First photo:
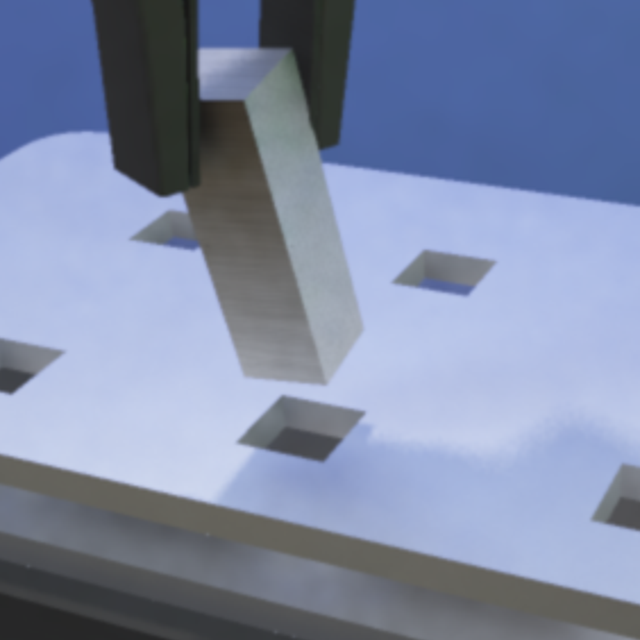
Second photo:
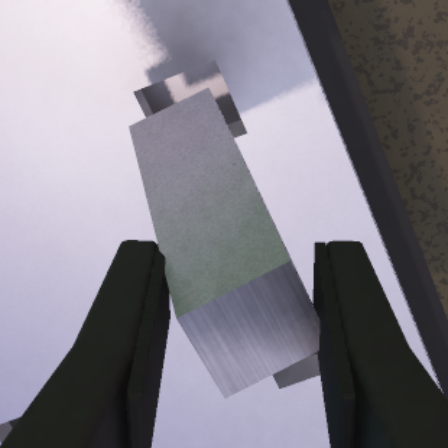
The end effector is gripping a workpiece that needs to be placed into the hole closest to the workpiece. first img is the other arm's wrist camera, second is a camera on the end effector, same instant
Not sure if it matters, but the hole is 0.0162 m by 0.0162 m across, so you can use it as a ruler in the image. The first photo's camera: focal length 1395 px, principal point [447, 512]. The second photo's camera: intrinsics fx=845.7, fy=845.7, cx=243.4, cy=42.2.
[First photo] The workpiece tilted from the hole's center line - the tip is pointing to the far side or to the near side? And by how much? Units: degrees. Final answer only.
far side, 5°
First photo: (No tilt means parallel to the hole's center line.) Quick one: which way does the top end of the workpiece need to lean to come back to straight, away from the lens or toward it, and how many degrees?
Away from the lens, 5°
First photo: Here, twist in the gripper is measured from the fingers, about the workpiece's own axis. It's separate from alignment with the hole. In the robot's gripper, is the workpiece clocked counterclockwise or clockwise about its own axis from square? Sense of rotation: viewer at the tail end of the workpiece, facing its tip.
counterclockwise
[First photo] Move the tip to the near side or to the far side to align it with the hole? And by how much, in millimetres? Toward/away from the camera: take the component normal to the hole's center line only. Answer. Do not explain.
far side, 1.0 mm
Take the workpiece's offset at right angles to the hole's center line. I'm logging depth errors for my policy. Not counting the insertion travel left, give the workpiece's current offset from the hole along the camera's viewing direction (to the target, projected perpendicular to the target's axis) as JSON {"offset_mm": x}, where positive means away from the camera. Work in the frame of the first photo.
{"offset_mm": -1.0}
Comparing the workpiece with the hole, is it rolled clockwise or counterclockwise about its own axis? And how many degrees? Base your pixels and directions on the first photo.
counterclockwise, 1°
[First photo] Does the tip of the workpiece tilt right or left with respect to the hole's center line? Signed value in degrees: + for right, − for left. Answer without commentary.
9
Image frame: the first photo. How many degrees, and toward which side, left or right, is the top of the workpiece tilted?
9 degrees, left
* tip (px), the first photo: [304, 353]
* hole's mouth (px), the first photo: [301, 427]
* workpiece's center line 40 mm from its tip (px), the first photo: [236, 122]
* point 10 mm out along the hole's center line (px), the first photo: [296, 374]
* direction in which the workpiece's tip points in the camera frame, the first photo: [0.17, 0.73, 0.66]
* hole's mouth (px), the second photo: [191, 112]
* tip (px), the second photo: [186, 140]
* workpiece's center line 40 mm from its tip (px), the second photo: [242, 292]
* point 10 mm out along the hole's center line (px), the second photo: [191, 138]
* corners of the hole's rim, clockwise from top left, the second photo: [133, 91], [215, 60], [247, 133], [168, 163]
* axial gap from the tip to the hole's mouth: 14.3 mm
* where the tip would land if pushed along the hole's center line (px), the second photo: [186, 104]
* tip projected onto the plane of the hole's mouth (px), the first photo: [312, 429]
